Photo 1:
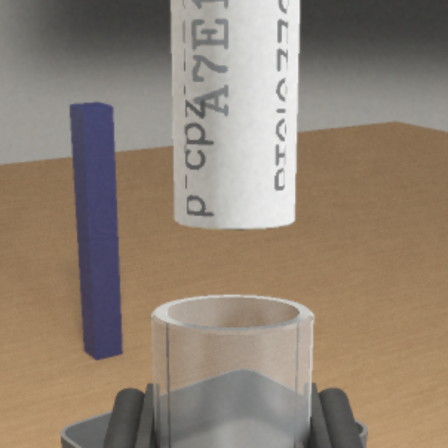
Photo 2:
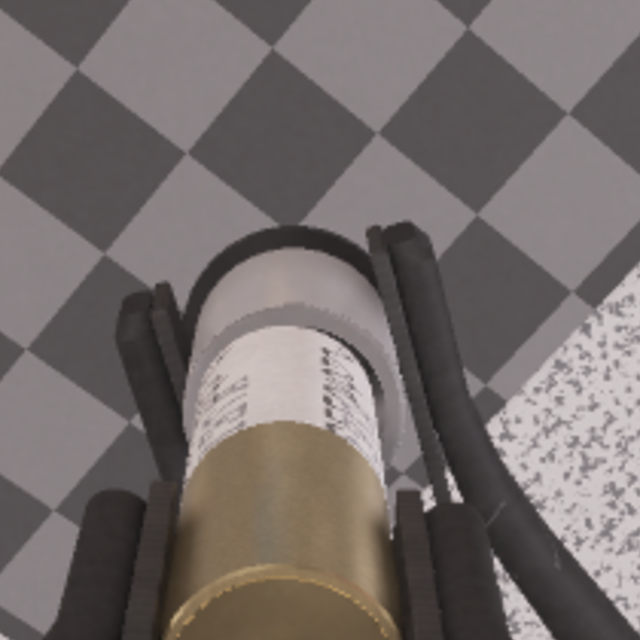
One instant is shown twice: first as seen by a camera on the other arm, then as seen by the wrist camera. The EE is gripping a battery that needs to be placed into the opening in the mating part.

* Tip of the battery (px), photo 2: (285,410)
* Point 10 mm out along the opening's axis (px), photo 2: (294,452)
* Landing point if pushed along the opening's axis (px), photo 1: (234,304)
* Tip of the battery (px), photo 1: (234,222)
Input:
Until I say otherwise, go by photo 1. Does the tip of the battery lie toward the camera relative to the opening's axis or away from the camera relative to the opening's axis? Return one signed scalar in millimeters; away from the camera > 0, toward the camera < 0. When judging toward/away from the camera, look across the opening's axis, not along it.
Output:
3.7
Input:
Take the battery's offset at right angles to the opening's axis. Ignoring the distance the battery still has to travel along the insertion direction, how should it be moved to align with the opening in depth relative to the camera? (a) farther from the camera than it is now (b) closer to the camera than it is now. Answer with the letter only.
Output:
b
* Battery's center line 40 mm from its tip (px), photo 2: (283,611)
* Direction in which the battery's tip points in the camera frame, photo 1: [0.00, 0.95, 0.32]
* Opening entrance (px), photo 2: (294,414)
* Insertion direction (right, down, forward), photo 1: [0.00, 0.95, 0.32]
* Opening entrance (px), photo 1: (232,311)
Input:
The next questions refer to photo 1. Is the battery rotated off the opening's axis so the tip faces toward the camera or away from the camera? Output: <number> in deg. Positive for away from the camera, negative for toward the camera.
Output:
0
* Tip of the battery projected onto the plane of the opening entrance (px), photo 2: (285,374)
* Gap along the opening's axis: 9.9 mm
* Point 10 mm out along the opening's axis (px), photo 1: (232,226)
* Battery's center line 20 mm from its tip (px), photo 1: (235,42)
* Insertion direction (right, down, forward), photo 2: [-0.01, -0.35, 0.94]
